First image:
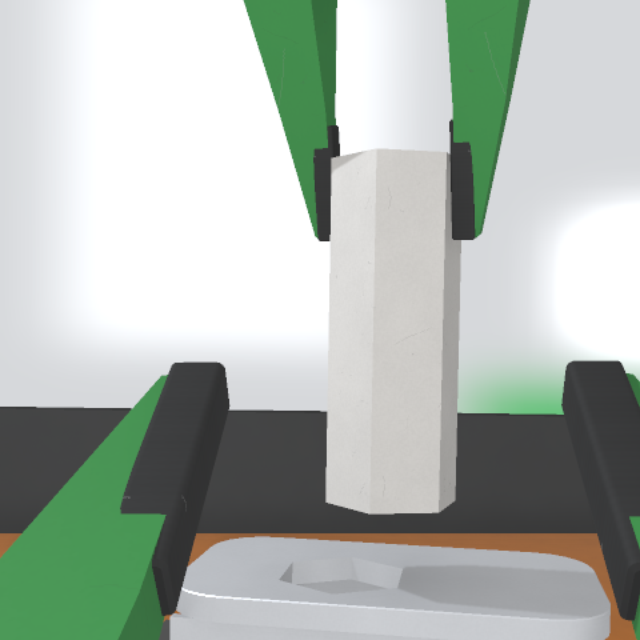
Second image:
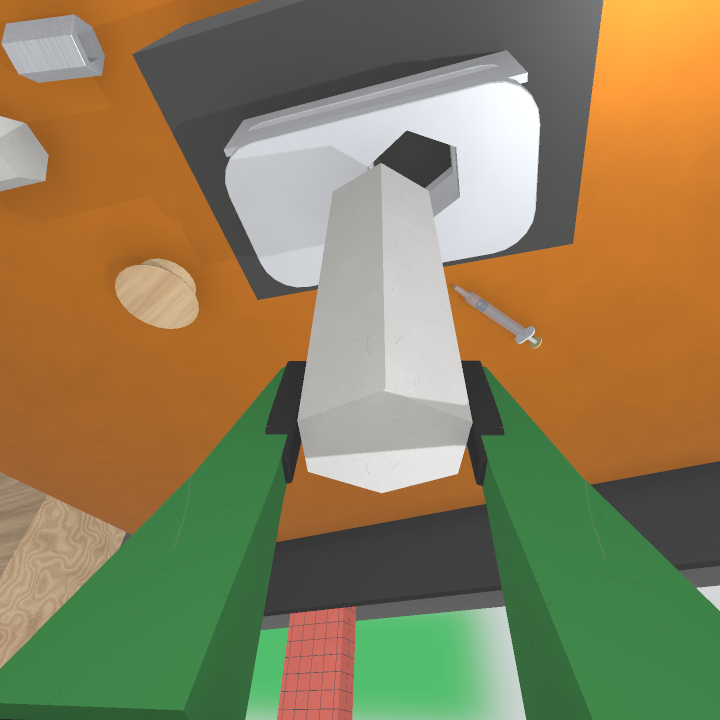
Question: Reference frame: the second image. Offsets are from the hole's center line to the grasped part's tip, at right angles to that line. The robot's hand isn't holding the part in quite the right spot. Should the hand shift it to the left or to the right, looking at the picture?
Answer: It should shift it to the right.
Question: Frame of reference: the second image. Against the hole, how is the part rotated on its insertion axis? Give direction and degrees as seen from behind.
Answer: Clockwise 12°
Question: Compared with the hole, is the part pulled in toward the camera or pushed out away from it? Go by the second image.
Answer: Pushed out
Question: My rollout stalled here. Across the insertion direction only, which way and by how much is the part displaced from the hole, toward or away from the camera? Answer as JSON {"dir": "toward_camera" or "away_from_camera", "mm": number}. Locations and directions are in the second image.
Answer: {"dir": "away_from_camera", "mm": 2}
